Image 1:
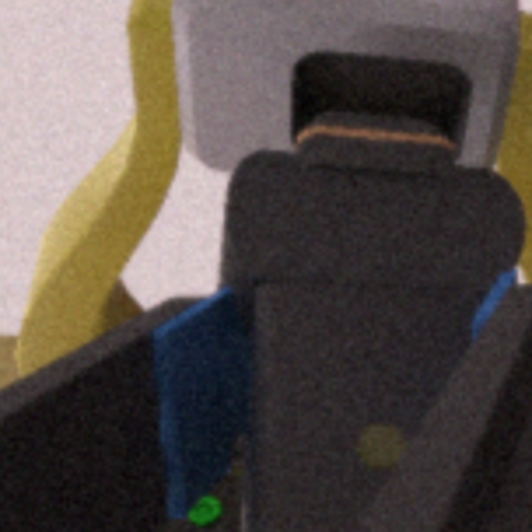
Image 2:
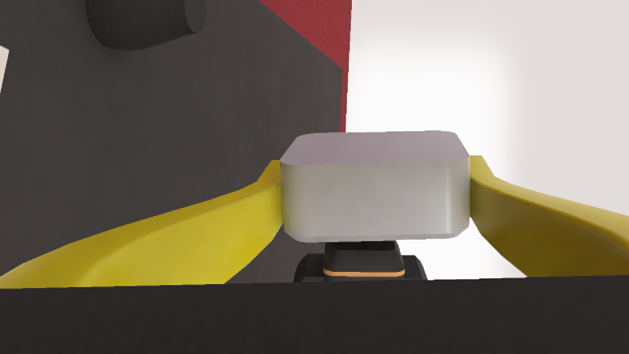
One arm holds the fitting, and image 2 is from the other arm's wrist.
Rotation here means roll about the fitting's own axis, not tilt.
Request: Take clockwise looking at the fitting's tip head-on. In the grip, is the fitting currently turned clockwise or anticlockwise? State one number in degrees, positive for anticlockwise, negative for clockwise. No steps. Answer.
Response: +19.1
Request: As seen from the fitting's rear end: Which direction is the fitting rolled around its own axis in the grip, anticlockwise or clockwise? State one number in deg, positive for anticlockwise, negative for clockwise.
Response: -19.1
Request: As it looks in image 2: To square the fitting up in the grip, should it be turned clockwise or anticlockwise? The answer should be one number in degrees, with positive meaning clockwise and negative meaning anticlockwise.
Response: +19.1
